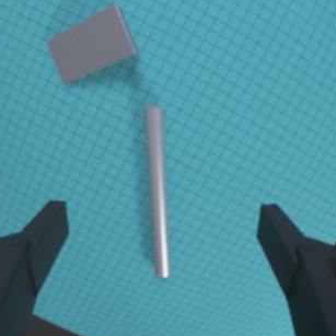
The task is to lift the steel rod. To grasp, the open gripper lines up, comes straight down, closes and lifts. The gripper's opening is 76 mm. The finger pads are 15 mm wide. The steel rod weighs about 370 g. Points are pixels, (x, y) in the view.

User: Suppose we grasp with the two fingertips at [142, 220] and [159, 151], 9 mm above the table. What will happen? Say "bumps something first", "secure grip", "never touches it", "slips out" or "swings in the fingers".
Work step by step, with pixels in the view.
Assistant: Way in: a finger hits the steel rod at [155, 145].
Answer: bumps something first
